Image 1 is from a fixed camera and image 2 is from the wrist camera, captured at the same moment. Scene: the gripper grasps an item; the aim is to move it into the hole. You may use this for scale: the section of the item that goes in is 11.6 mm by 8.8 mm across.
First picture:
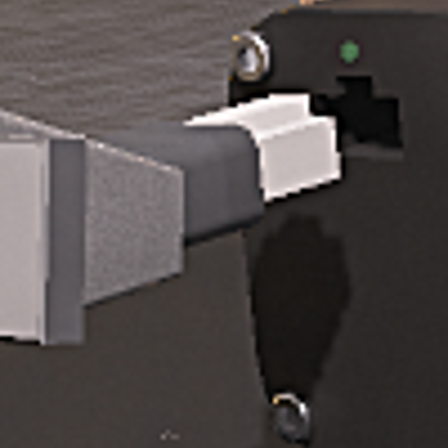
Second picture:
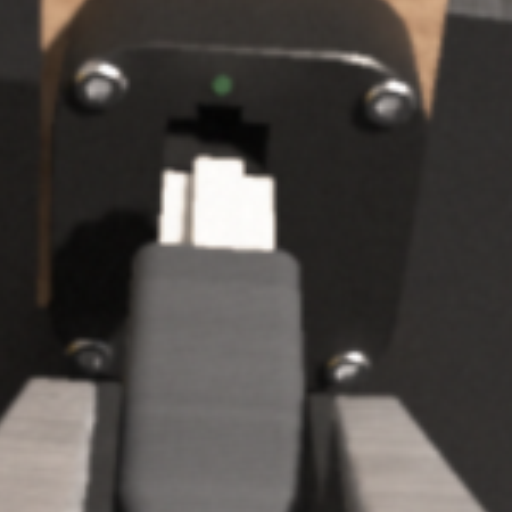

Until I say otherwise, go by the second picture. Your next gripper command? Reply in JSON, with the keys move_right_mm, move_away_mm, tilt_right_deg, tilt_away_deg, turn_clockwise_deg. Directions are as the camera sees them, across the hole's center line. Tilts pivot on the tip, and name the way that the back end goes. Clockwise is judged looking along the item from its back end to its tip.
{"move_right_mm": -0.1, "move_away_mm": 0.0, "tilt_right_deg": 0, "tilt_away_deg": 0, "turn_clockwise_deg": 0}
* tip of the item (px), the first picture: [297, 145]
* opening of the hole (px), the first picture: [359, 126]
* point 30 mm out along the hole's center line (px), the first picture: [179, 181]
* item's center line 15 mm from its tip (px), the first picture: [206, 172]
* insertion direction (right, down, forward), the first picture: [0.55, -0.18, 0.81]
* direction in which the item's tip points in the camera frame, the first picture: [0.56, -0.18, 0.81]
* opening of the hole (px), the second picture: [216, 144]
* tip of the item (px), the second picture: [216, 198]
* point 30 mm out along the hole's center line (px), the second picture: [214, 312]
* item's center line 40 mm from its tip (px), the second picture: [210, 456]
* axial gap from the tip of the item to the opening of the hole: 11 mm
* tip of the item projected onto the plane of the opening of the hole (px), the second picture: [217, 144]
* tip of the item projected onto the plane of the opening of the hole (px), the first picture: [359, 126]

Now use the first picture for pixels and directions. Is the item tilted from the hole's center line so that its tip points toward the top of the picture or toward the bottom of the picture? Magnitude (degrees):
0°

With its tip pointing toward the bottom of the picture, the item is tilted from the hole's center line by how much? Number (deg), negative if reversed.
0
